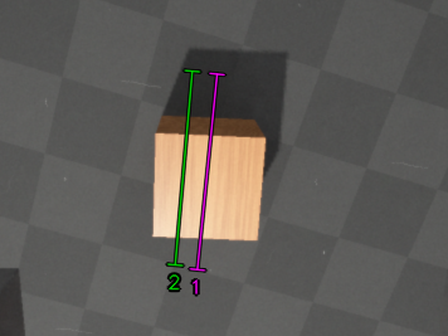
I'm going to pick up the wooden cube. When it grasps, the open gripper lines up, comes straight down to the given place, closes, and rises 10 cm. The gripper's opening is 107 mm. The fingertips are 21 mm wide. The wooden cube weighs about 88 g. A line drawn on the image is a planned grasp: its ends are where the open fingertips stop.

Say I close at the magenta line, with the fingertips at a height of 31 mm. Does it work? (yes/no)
yes
